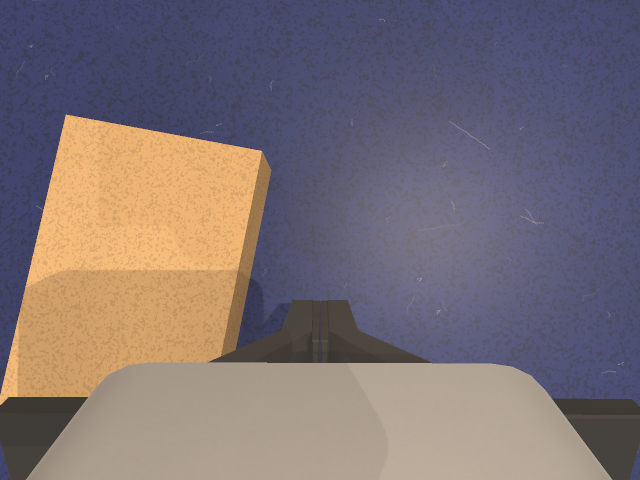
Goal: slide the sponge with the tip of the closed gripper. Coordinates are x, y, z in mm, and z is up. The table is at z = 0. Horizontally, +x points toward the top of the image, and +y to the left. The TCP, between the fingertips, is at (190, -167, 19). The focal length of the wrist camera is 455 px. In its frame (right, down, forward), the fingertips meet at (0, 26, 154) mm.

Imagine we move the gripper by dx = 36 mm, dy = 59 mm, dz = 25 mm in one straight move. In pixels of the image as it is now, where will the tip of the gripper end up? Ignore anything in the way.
(116, 196)

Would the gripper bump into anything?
Yes

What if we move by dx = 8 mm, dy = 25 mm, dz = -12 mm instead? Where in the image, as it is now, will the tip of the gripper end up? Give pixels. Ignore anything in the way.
(252, 291)

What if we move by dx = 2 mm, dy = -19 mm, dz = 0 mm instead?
(377, 309)
